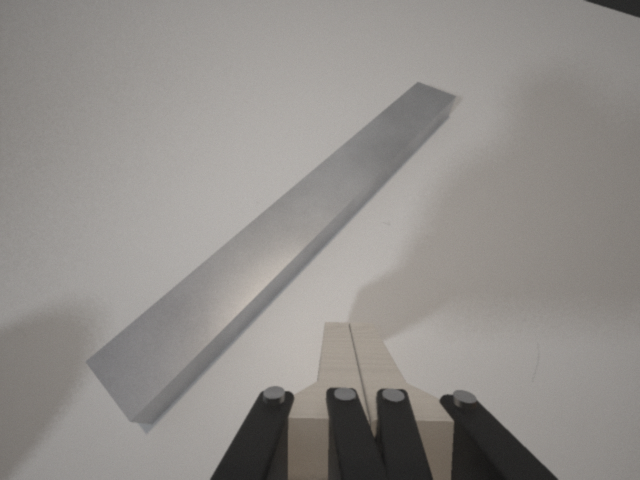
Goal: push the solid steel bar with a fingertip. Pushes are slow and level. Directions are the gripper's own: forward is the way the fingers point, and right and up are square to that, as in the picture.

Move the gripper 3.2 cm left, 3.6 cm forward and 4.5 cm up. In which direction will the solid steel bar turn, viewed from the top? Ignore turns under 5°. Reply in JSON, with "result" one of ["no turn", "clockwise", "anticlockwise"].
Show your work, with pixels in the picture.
The push goes from (348, 341) to (280, 221).
In the picture, it goes mostly up.
The center of mass is at (327, 198). Projected to the push's height, it's at (327, 193).
The push's line passes left of the center of mass.
Pushing up, left of the center of mass, turns it clockwise.
Answer: {"result": "clockwise"}
